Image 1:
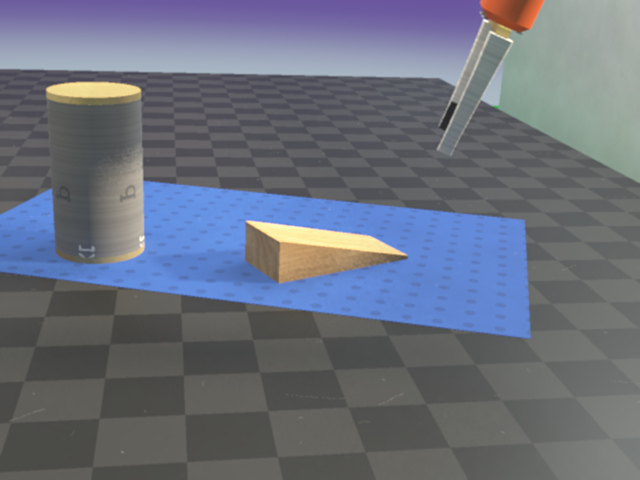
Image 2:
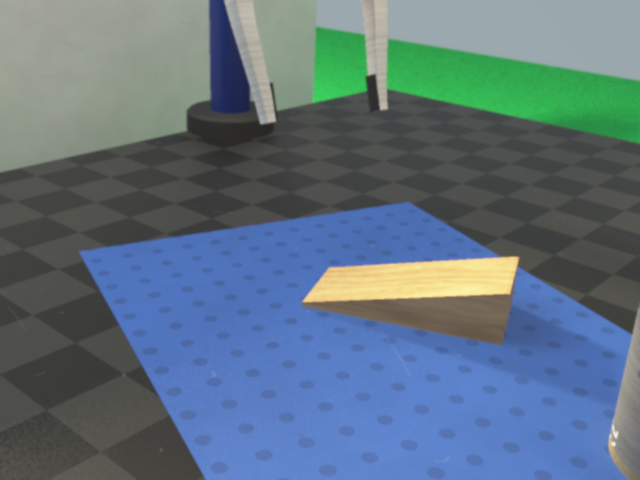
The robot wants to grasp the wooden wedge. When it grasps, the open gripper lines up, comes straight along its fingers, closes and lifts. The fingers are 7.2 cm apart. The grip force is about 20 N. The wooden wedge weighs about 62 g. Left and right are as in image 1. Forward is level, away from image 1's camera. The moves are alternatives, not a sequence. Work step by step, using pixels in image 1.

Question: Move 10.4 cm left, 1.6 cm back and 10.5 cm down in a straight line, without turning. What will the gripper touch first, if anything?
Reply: Path of the gripper's tip: [444, 140] to [296, 275]
Height above the table: 9.7 cm to -0.8 cm
After 11.8 cm, a finger hits the wooden wedge at [338, 235].
Answer: The wooden wedge

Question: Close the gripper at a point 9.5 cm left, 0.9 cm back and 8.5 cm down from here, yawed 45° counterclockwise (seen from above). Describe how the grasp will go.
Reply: Open fingertips: [283, 234] and [339, 262]
Their height above the table: 1.2 cm
Way in: clear.
The fingers overlap it by 1.0 cm from their tips.
Width at the pads: 5.1 cm
Once gripped, the pads press on it head-on.
Weight: about 62 g
Center of mass: [310, 249]
The pads can hold that.
Answer: It's held firmly, and lifts cleanly.

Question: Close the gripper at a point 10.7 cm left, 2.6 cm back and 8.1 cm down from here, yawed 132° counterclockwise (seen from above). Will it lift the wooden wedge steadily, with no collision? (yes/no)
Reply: Open fingertips: [250, 257] and [333, 242]
Their height above the table: 1.6 cm
Way in: a finger hits the wooden wedge at [330, 238].
Answer: no

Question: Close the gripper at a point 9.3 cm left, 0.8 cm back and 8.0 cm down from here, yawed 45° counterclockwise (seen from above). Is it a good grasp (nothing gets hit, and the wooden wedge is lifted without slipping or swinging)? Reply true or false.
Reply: Open fingertips: [286, 228] and [342, 256]
Their height above the table: 1.6 cm
Way in: clear.
The fingers overlap it by 0.5 cm from their tips.
Width at the pads: 5.1 cm
Once gripped, the pads press on it head-on.
Weight: about 62 g
Center of mass: [310, 249]
The pads can hold that.
Answer: true

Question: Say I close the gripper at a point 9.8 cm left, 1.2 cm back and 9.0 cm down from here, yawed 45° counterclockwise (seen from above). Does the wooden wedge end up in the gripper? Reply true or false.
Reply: Open fingertips: [279, 241] and [335, 270]
Their height above the table: 0.7 cm
Way in: clear.
The fingers overlap it by 1.6 cm from their tips.
Width at the pads: 5.2 cm
Once gripped, the pads press on it head-on.
Weight: about 62 g
Center of mass: [310, 249]
The pads can hold that.
Answer: true
